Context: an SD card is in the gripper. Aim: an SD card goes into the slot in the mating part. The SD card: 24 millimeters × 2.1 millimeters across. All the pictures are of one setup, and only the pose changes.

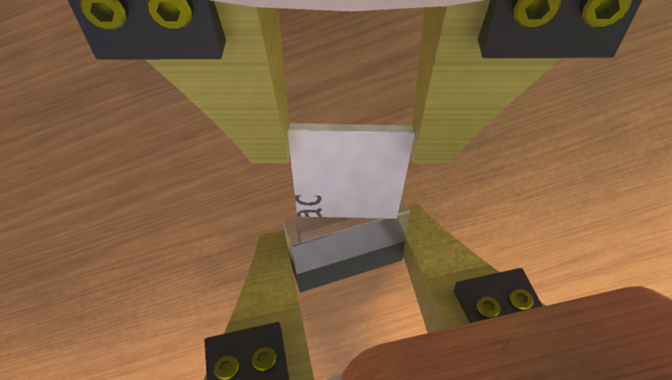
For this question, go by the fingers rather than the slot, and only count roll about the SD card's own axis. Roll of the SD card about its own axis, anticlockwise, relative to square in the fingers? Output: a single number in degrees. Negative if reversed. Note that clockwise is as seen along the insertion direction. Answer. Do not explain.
0
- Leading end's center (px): (347, 214)
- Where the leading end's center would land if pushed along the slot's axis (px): (347, 225)

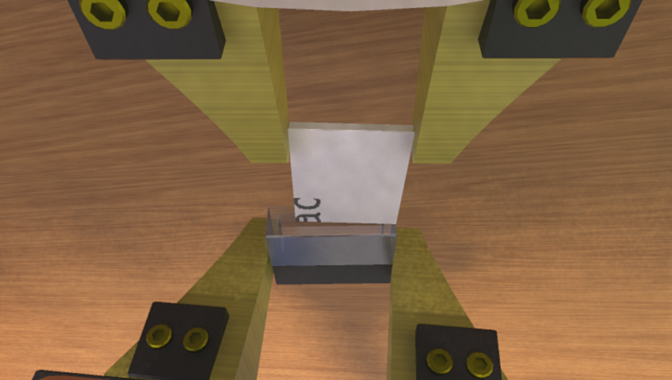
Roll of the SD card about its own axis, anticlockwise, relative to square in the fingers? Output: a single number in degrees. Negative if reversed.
0
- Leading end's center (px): (345, 219)
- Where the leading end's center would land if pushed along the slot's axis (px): (345, 220)

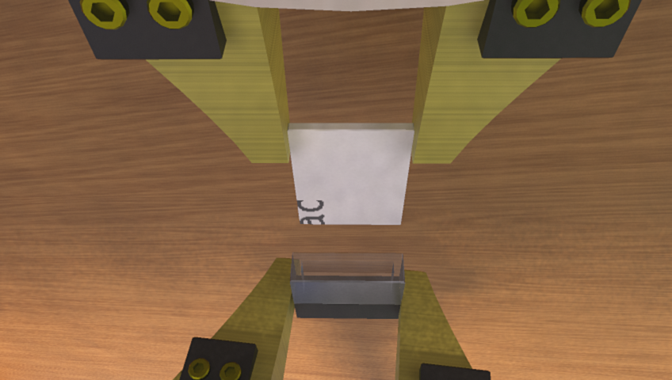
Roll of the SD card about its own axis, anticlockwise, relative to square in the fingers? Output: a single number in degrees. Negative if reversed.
0
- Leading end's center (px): (350, 221)
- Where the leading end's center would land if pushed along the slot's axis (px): (350, 267)

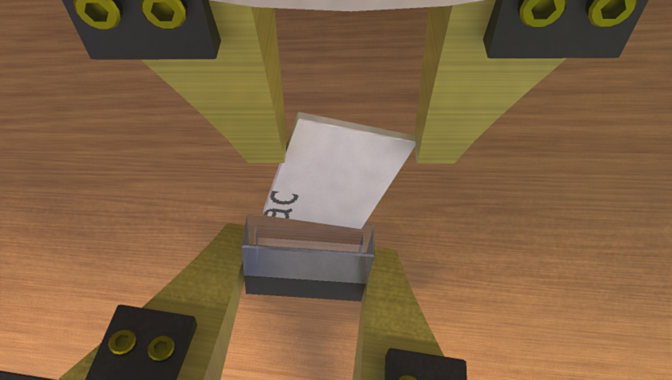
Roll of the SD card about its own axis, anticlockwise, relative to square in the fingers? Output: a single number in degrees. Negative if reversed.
4
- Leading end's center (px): (313, 219)
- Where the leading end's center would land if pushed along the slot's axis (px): (312, 225)

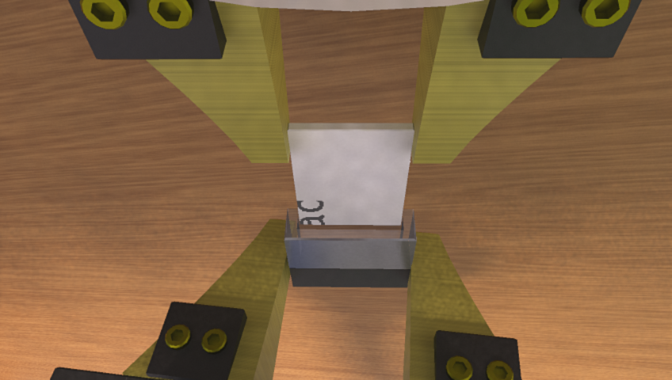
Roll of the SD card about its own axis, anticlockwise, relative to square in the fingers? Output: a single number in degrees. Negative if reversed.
0
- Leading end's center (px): (350, 221)
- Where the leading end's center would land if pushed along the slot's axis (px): (350, 223)

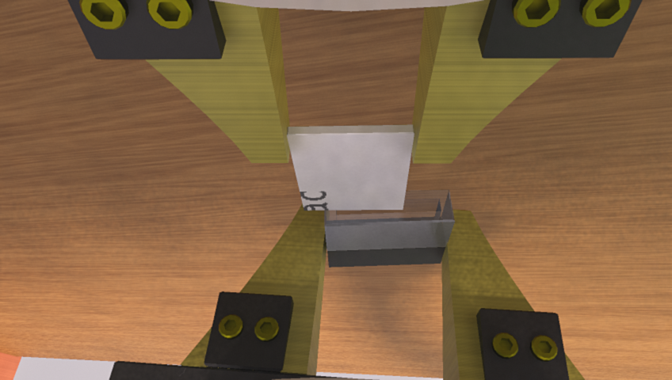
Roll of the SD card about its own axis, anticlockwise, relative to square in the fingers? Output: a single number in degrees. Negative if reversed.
0
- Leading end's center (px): (353, 206)
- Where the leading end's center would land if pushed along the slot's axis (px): (353, 207)

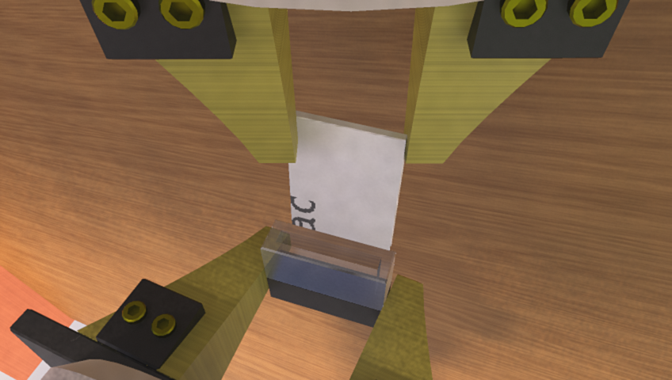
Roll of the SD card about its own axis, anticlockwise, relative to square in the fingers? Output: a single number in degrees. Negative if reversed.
-17
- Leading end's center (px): (340, 234)
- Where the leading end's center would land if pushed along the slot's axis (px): (340, 244)

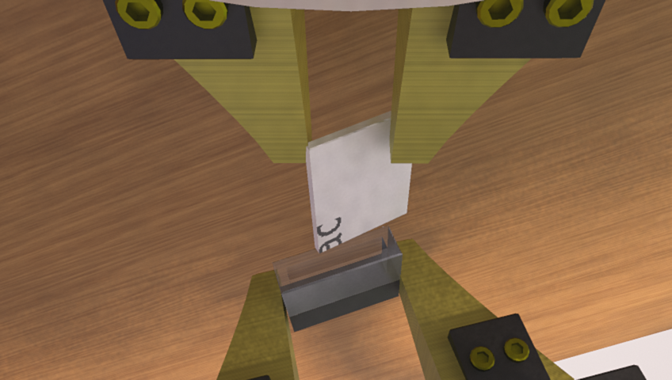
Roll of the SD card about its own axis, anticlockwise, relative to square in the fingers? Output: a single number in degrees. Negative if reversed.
30
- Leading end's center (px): (362, 230)
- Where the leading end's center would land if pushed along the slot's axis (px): (362, 249)
